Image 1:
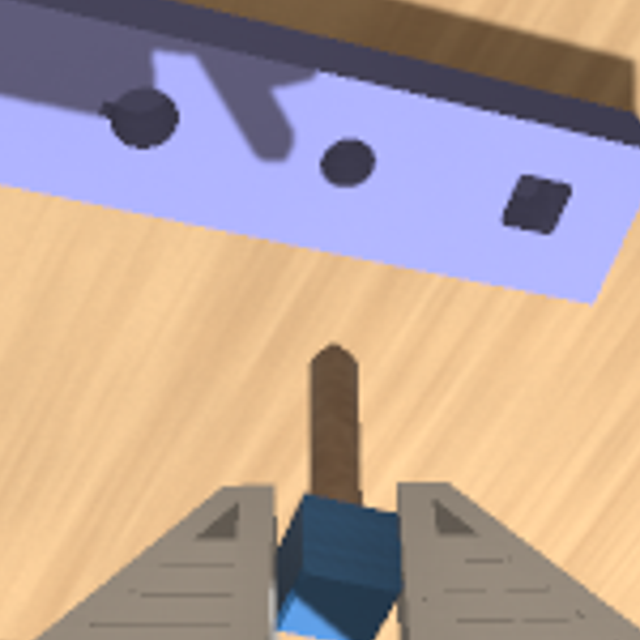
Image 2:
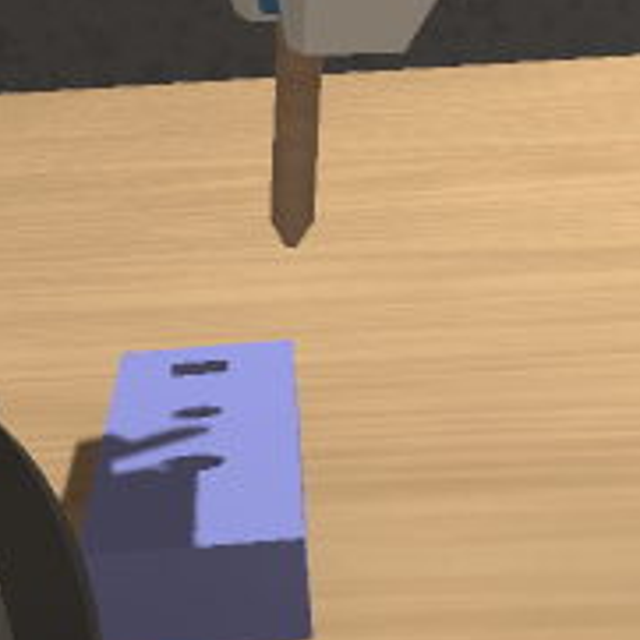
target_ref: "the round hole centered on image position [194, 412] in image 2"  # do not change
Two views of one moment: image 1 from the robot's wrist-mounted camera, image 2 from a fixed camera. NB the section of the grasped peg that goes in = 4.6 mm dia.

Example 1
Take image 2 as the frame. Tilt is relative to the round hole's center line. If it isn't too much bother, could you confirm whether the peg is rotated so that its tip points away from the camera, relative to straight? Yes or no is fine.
Yes
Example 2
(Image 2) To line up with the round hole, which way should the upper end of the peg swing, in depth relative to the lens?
Away from the lens
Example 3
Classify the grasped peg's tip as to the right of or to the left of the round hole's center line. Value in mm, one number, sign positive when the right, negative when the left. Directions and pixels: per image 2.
+11.7
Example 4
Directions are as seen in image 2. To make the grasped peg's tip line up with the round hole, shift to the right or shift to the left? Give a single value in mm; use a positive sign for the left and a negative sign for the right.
+11.7
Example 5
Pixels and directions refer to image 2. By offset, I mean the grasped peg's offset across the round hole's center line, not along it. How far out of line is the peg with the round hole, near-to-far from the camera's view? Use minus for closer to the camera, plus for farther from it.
-0.9 mm
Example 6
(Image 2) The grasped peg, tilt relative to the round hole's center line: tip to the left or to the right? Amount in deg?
7° left
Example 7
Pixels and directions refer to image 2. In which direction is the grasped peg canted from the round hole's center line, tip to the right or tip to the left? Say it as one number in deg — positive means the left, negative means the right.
+7
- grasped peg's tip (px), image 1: (333, 347)
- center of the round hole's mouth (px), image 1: (348, 163)
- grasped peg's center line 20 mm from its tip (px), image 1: (335, 494)
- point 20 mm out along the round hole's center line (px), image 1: (385, 268)
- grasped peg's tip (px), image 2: (290, 245)
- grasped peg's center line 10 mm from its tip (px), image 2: (295, 150)
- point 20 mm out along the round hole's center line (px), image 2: (175, 224)
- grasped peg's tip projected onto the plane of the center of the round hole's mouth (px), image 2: (304, 404)
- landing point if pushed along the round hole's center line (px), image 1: (307, 255)
